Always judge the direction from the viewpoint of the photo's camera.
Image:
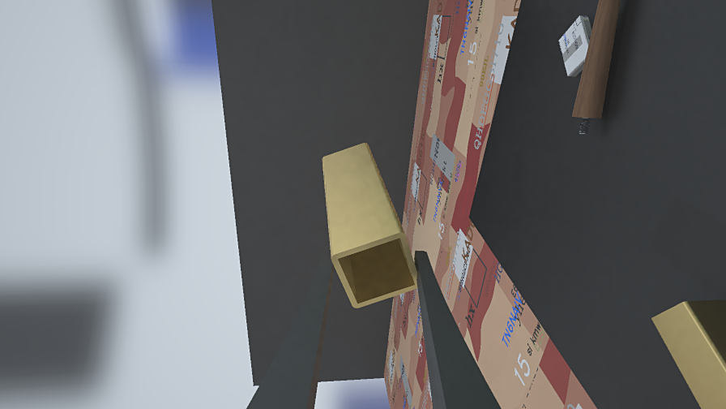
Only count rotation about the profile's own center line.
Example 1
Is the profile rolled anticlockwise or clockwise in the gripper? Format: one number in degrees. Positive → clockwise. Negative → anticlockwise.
-20
